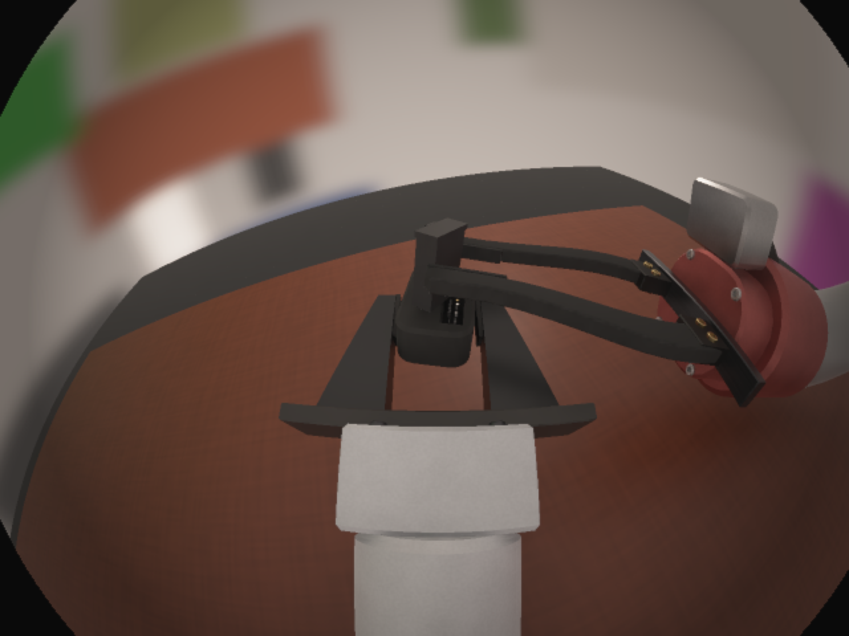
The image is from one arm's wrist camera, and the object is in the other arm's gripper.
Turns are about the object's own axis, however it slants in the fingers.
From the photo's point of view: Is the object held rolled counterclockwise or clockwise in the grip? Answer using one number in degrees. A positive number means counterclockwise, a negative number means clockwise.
-25
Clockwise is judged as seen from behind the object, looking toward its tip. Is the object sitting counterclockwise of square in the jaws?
no
